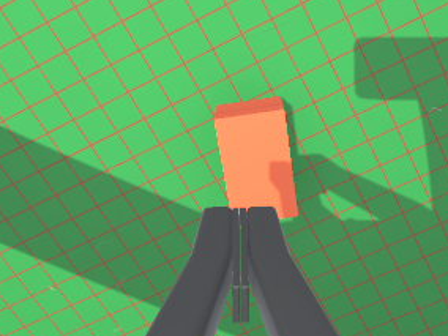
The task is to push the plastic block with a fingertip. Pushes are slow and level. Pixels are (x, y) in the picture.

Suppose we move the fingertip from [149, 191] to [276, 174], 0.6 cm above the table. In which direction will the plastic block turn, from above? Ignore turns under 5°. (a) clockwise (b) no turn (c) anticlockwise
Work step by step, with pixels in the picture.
In the picture, it goes mostly right.
The center of mass is at [256, 160].
The push's line passes below the center of mass.
Pushing right, below the center of mass, turns it counterclockwise.
Answer: c
